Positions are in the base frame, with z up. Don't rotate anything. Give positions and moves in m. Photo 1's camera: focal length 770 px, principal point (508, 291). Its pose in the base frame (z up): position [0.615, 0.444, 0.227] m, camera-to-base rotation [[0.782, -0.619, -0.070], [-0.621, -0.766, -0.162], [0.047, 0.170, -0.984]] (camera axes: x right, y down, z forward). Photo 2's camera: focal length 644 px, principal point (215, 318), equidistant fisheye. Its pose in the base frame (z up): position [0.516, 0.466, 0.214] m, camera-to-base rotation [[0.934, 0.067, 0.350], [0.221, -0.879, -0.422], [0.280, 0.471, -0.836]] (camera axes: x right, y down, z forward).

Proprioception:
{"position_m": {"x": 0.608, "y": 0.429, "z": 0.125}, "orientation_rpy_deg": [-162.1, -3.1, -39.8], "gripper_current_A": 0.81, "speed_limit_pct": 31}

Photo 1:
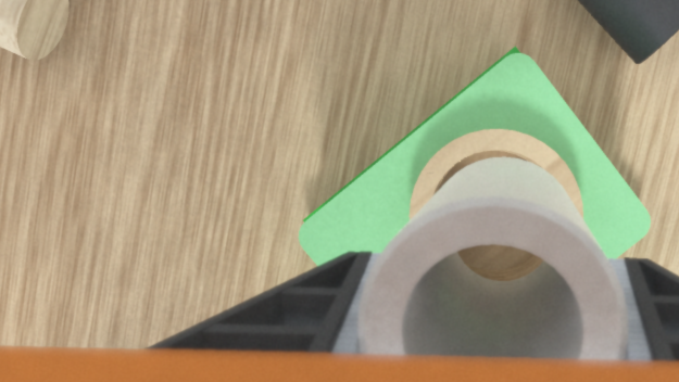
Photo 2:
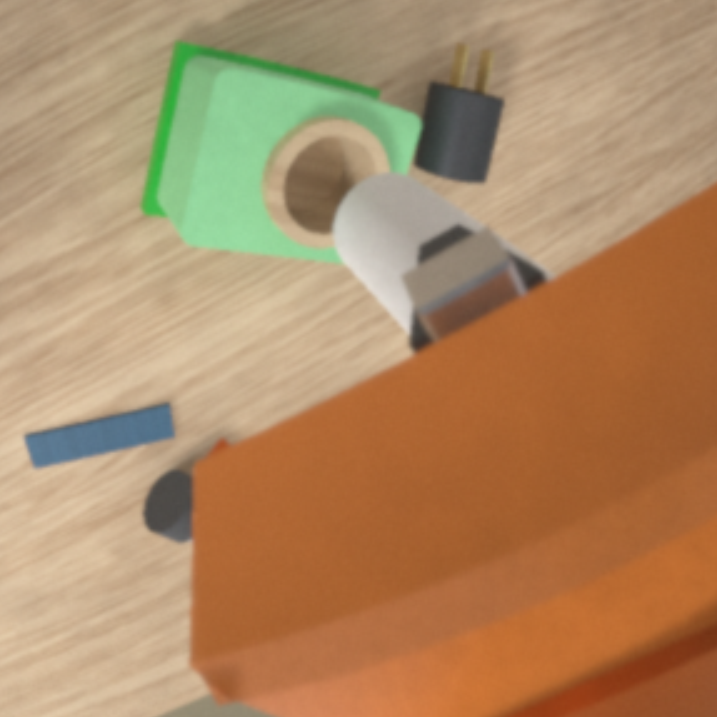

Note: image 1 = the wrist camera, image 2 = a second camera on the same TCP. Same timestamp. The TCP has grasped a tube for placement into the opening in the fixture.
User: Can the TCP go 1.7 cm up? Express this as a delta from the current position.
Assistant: {"x": 0.000, "y": 0.000, "z": 0.017}
